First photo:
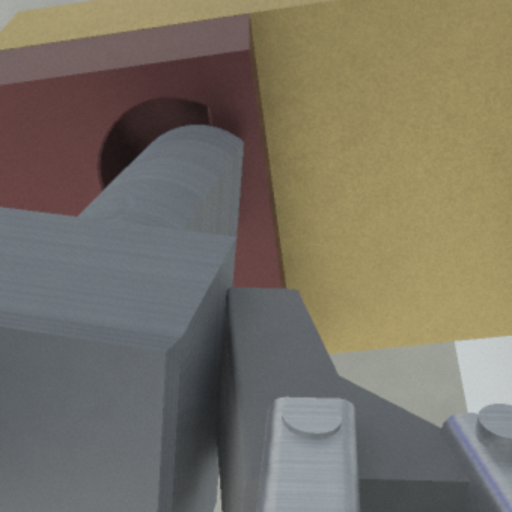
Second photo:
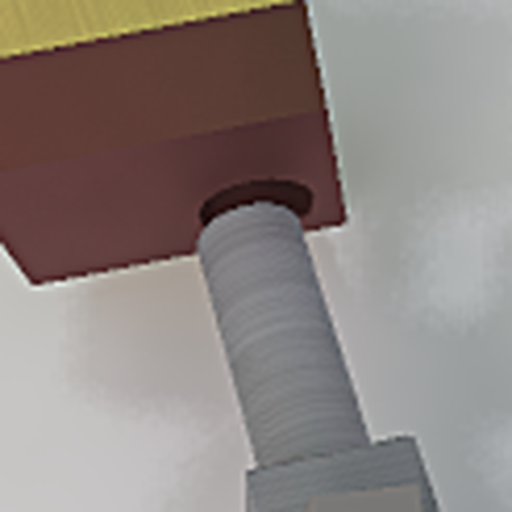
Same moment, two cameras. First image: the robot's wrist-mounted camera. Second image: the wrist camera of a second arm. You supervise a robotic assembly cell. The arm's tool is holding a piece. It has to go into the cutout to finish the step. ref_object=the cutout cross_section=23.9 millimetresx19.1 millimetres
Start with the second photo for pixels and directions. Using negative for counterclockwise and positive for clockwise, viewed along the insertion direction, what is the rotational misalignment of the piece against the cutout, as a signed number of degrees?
+11.4°
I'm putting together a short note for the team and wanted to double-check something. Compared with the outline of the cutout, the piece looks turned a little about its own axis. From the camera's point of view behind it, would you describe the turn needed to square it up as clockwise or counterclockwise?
Counterclockwise
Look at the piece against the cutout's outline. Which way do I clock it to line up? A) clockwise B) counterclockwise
B
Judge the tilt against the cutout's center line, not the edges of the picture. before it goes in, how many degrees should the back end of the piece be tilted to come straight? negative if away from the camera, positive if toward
-9.0°
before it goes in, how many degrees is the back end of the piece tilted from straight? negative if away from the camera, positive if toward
+9.0°
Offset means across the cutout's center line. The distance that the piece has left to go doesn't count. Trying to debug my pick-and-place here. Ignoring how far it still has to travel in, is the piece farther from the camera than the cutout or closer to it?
Farther
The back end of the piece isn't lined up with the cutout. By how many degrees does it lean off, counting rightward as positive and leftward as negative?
+5.8°
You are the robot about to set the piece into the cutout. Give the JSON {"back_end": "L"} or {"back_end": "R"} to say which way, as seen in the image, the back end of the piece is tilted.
{"back_end": "R"}
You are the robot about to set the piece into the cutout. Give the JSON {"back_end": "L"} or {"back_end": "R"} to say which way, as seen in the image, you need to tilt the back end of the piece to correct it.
{"back_end": "L"}
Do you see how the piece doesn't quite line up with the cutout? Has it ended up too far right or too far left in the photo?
It's ended up too far left.
